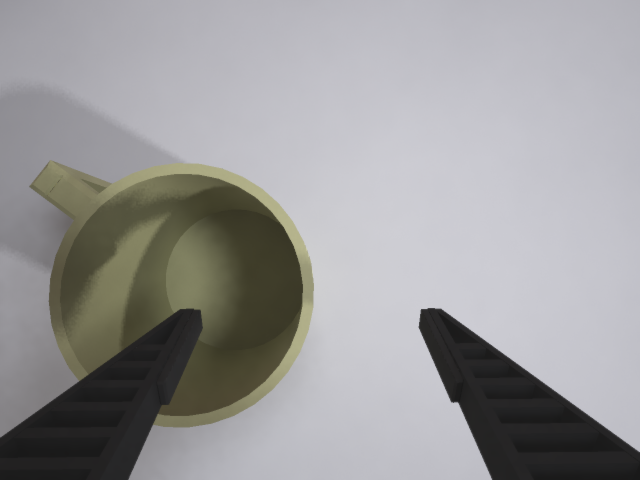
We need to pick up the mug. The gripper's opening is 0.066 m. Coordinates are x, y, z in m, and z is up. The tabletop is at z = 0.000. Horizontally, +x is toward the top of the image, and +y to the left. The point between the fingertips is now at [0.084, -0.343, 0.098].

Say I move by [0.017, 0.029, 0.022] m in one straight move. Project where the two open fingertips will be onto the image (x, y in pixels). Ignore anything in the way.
[56, 260] and [325, 260]

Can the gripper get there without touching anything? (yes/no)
yes

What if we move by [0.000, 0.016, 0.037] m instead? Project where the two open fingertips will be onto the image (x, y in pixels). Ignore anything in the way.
[72, 345] and [392, 344]

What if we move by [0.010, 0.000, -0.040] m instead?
[230, 278] and [391, 278]

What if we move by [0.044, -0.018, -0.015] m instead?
[267, 183] and [455, 184]
